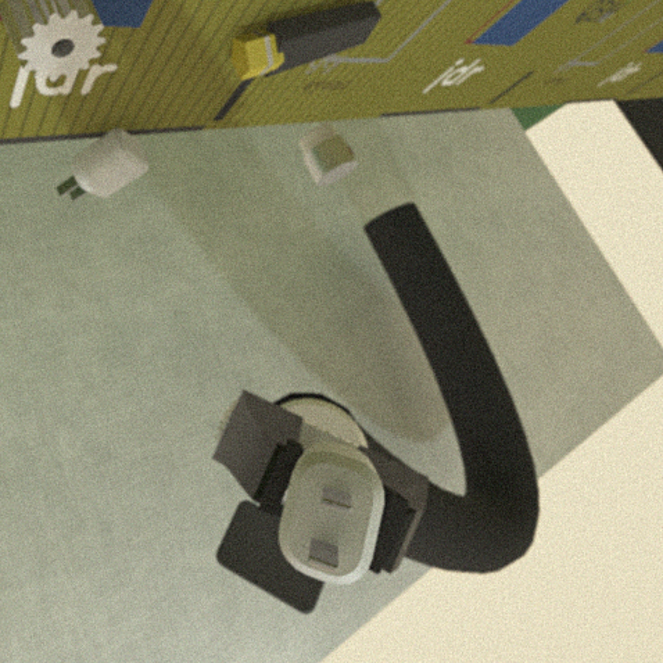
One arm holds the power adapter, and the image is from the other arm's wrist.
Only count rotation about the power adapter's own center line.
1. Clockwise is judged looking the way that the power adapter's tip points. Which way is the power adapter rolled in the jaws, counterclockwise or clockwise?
clockwise

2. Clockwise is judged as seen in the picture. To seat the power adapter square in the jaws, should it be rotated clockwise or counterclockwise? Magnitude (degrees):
10° clockwise

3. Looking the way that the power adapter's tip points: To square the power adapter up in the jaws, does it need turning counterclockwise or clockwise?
counterclockwise

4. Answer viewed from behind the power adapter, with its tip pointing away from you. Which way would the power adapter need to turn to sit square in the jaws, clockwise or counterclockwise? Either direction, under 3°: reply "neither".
counterclockwise
